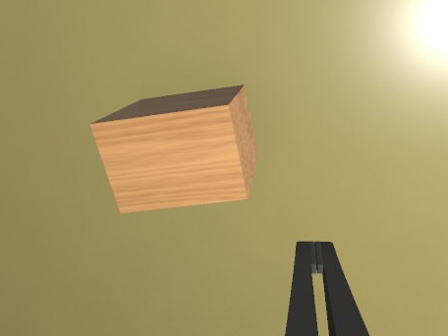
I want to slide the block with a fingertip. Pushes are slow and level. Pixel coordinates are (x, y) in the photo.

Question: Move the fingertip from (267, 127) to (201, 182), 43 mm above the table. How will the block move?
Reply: It slides, and turns clockwise by about 35° (seen from above).
